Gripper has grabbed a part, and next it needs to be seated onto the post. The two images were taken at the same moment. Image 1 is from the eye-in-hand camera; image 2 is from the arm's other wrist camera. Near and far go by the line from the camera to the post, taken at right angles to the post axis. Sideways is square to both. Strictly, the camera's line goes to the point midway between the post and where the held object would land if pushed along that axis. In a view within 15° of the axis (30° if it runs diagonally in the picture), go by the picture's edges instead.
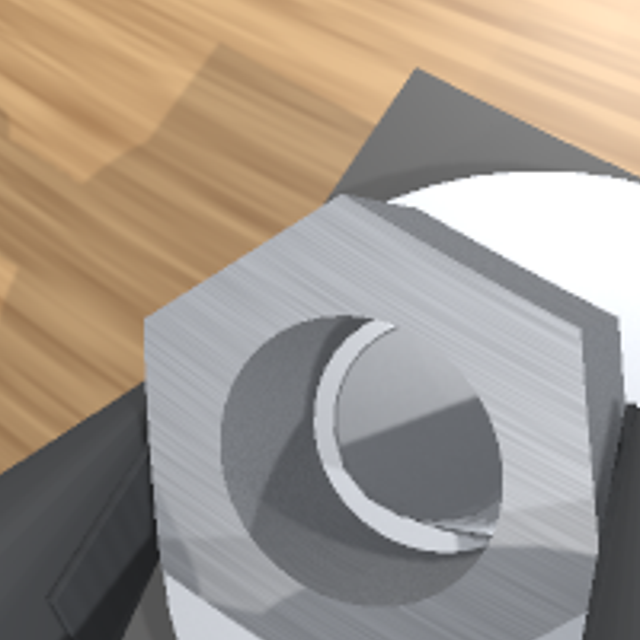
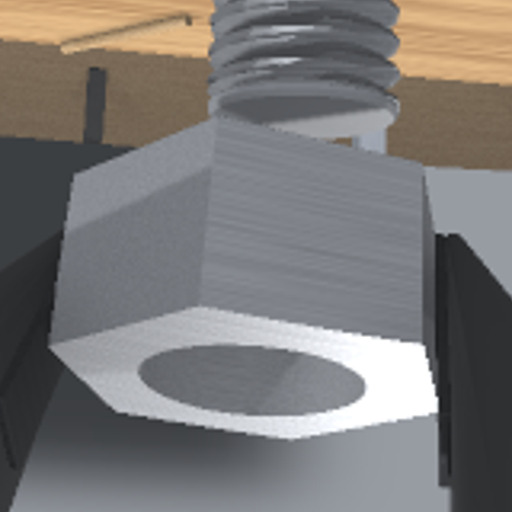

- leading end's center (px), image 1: (430, 432)
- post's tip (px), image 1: (431, 417)
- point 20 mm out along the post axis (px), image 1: (368, 377)
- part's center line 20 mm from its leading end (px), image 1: (356, 463)
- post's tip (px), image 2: (303, 119)
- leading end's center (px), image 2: (263, 214)
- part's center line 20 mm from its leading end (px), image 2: (252, 380)
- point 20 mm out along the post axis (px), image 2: (301, 285)
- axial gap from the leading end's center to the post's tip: 12 mm
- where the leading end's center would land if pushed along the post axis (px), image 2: (265, 112)
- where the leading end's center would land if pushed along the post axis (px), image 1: (464, 451)
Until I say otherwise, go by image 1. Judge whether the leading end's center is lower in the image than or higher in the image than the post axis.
lower
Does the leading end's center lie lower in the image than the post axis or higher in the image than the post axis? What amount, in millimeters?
lower, 1 mm
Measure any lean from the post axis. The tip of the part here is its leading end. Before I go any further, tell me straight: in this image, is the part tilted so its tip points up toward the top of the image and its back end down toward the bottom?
Yes
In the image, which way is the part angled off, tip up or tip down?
Tip up
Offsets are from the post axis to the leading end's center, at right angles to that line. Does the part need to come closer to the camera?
No.
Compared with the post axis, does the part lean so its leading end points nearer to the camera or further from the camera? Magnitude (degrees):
further, 8°
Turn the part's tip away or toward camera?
toward
